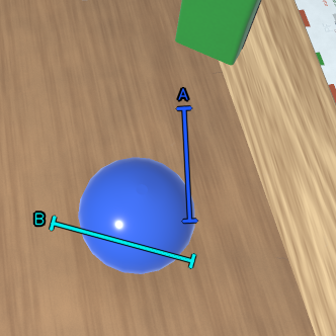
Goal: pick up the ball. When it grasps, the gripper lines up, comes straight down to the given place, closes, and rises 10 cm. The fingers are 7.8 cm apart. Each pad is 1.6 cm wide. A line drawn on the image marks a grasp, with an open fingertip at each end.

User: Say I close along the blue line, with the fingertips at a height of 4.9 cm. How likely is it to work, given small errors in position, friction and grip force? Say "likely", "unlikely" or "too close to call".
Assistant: unlikely
